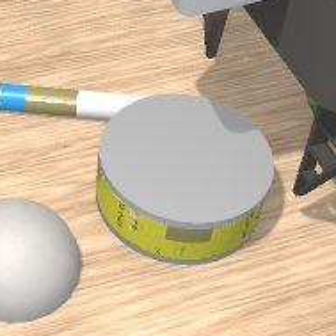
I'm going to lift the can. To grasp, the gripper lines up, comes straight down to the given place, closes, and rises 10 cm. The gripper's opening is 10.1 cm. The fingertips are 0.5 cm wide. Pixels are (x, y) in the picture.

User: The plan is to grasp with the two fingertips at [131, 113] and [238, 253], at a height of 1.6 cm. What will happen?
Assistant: It's held firmly, and lifts cleanly.
